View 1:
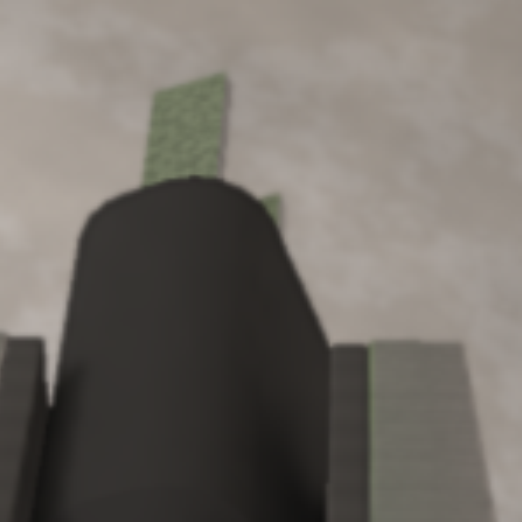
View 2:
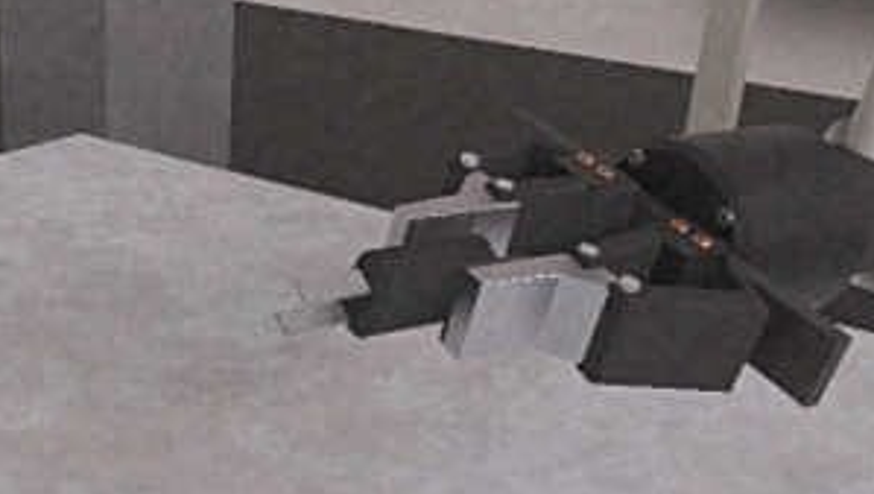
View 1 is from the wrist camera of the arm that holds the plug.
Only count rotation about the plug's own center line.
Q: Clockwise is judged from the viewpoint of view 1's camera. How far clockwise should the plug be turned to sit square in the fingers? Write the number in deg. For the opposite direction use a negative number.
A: 20.5
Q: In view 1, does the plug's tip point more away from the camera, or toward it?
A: away
